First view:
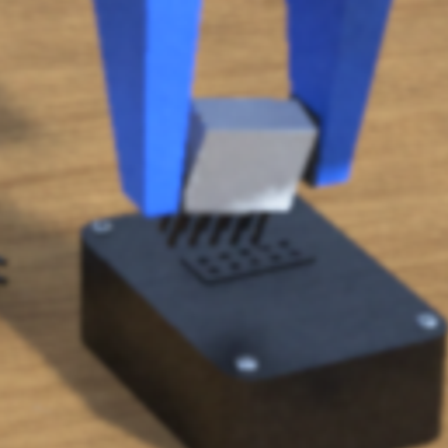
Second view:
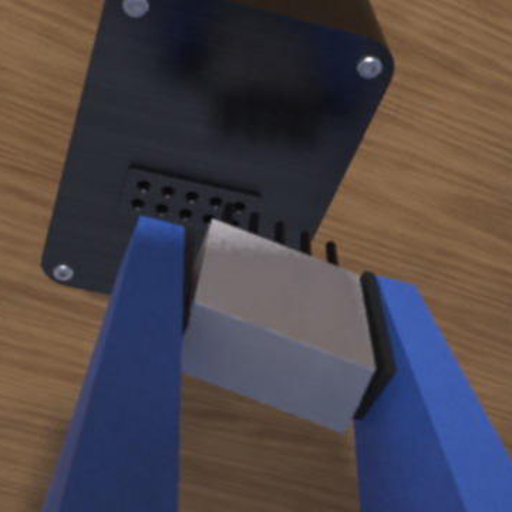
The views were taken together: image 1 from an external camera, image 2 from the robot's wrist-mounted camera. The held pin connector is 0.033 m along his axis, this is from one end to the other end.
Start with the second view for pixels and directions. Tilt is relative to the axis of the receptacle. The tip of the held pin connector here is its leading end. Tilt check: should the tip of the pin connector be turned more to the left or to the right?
left
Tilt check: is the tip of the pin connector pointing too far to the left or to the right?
right
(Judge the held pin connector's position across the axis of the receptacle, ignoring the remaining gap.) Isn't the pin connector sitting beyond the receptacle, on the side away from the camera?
No
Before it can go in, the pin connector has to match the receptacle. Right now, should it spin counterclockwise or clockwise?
counterclockwise
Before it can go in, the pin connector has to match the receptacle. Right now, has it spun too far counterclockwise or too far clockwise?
clockwise
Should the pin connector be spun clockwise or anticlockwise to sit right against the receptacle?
anticlockwise
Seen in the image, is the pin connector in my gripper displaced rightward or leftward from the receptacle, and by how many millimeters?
Rightward, 17.1 mm
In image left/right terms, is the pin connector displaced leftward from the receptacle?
No
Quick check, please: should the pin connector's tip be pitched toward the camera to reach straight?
Yes
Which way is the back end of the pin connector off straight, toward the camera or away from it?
Toward the camera, by 16.7°.
